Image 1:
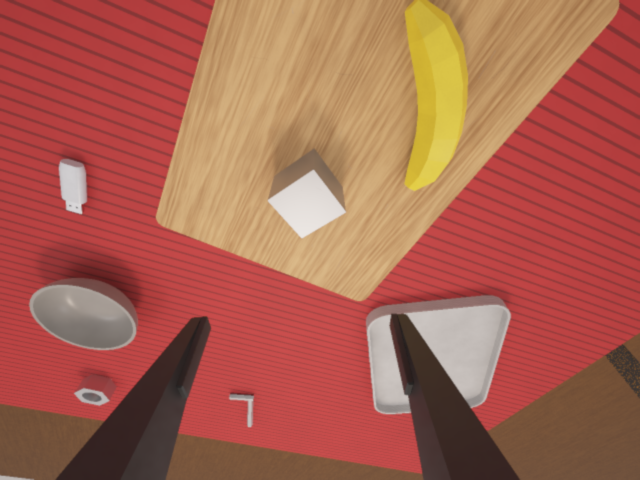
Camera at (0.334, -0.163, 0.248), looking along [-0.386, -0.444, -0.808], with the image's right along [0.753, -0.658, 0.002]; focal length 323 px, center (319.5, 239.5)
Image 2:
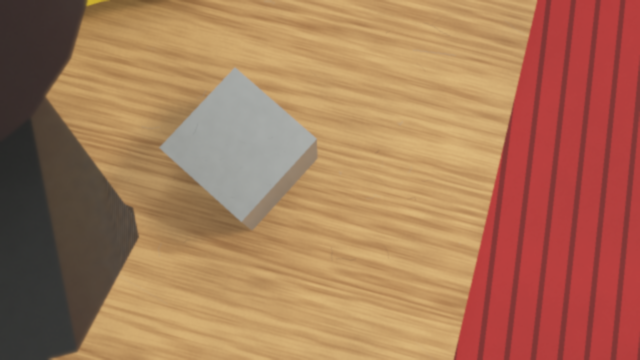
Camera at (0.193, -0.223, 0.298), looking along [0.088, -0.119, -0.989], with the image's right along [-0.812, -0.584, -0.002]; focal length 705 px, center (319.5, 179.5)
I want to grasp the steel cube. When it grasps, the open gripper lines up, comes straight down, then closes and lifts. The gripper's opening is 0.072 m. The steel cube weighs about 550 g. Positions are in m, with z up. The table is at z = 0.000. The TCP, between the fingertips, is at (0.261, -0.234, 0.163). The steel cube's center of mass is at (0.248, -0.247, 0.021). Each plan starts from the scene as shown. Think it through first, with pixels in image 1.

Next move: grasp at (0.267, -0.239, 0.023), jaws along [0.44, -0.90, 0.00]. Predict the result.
Open fingertips: (273, 154) and (361, 189)
Their height above the table: 0.023 m
Way in: clear.
The fingers overlap it by 0.018 m from their tips.
They meet a corner or a slope.
That's too steep for friction to hold.
Answer: It slips out as the fingers close.

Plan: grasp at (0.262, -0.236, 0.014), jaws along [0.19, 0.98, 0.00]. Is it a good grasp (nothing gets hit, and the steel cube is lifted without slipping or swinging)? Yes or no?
Open fingertips: (284, 128) and (333, 203)
Their height above the table: 0.014 m
Way in: clear.
The fingers overlap it by 0.028 m from their tips.
Width at the pads: 0.043 m
Once gripped, the pads press on it about 10° from head-on.
Weight: about 550 g
Center of mass: (308, 193), 0.011 m horizontally from the middle of where it's gripped
The pads can hold that.
Answer: Yes

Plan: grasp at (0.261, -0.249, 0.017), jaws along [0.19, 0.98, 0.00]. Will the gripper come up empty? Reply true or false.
Open fingertips: (296, 143) and (342, 216)
Their height above the table: 0.017 m
Way in: clear.
The fingers overlap it by 0.024 m from their tips.
Width at the pads: 0.041 m
Once gripped, the pads press on it about 5° from head-on.
Weight: about 550 g
Center of mass: (308, 193), 0.013 m horizontally from the middle of where it's gripped
The pads can hold that.
Answer: false

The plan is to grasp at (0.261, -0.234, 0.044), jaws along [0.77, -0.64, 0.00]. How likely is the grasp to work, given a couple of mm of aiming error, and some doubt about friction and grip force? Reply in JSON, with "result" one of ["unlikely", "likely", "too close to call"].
Open fingertips: (256, 186) and (359, 184)
Their height above the table: 0.044 m
Way in: clear.
Between the pads: nothing. They close 0.003 m short of it.
Answer: {"result": "unlikely"}

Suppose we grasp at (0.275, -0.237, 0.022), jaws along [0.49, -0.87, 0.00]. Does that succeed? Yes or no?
Open fingertips: (277, 147) and (368, 178)
Their height above the table: 0.022 m
Way in: clear.
The fingers overlap it by 0.020 m from their tips.
They meet a corner or a slope.
That's too steep for friction to hold.
Answer: No

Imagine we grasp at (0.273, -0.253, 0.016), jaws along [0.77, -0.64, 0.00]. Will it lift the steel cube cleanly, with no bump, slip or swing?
Open fingertips: (289, 177) and (382, 175)
Their height above the table: 0.016 m
Way in: a finger hits the steel cube at (284, 188).
Answer: No
